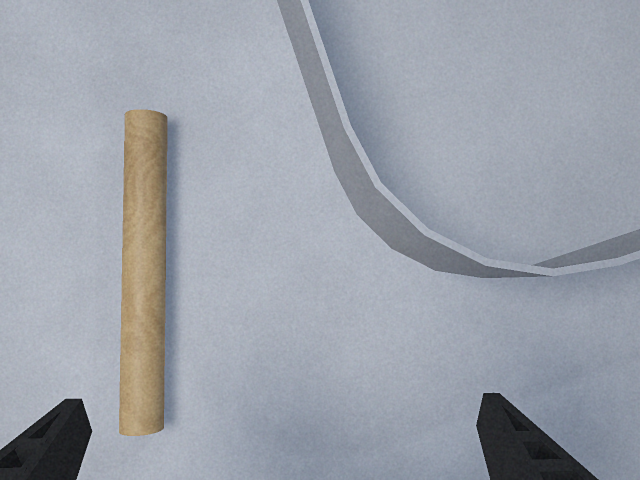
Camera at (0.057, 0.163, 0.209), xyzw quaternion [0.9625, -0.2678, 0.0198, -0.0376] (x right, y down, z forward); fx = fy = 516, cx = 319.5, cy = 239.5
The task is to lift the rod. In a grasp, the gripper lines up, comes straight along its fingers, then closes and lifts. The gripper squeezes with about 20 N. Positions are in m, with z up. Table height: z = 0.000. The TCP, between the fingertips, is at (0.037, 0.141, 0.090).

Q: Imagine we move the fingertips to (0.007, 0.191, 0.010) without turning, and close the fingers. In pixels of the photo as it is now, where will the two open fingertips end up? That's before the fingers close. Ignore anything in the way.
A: (42, 288) and (273, 285)

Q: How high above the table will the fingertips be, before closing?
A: 0.010 m

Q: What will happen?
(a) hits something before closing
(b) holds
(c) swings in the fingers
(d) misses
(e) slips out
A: b

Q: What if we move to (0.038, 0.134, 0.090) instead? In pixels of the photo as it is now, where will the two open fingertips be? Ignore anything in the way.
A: (103, 440) and (497, 434)

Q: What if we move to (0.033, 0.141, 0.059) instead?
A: (119, 395) and (430, 391)
